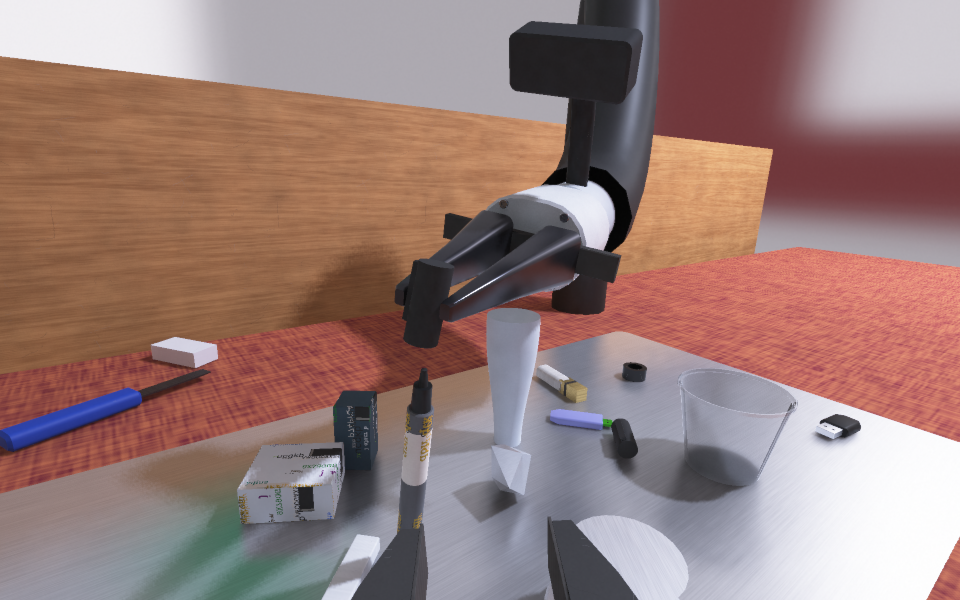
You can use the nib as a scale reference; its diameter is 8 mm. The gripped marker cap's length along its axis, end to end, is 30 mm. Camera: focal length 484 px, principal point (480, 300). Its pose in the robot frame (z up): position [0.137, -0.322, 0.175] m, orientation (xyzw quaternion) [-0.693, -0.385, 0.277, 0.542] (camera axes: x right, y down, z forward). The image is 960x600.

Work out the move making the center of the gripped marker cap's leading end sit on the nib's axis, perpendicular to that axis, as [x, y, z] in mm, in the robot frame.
[2.6, 1.3, -0.4]

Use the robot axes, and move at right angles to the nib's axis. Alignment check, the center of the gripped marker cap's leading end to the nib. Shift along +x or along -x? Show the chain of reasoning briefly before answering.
Move right ≈ 2.4 mm, along [0.48, 0.87, -0.08]
Move to the far side ≈ -1.7 mm, along [-0.86, 0.49, 0.15]
x: 2.4 × 0.48 + -1.7 × -0.86 = 2.6 mm
Final answer: +x

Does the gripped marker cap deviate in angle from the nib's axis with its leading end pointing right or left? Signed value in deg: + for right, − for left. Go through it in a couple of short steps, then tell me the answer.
Leading end at (420, 341)
20 mm back along its center line: (431, 289)
If it were straight, that would be at (424, 291)
The difference has a component of 6.3 px right
At about 2.85 px/mm, that's 6.3 / 2.85 = 2.2 mm
Its tail end leans asin(2.2 / 20) = 6° that way, so its leading end points left
Final answer: -6

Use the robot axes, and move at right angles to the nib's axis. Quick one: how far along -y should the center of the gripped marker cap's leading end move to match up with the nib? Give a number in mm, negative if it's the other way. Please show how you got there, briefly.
Move right ≈ 2.4 mm, along [0.48, 0.87, -0.08]
Move to the far side ≈ -1.7 mm, along [-0.86, 0.49, 0.15]
y: 2.4 × 0.87 + -1.7 × 0.49 = 1.3 mm
Final answer: -1.3

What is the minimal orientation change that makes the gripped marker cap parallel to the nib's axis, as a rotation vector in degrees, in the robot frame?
[10, 5, -2]

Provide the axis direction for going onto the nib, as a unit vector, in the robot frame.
[-0.17, 0.00, -0.99]

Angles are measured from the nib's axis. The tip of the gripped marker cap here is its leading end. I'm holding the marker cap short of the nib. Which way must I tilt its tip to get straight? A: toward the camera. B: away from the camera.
B

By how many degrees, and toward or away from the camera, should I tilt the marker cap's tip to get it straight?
9 degrees, away from the camera.

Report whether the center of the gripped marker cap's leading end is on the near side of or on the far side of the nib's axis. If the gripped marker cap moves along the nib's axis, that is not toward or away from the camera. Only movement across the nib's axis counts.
Far side

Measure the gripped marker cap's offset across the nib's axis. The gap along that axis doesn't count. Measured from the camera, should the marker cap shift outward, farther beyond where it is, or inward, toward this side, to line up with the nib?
Inward
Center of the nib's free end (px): (424, 369)
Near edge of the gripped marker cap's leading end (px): (420, 348)
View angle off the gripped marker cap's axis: 71 degrees
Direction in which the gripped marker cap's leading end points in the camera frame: [-0.22, 0.95, 0.22]
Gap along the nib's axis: 10.5 mm
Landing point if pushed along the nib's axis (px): (418, 366)
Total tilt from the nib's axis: 11 degrees
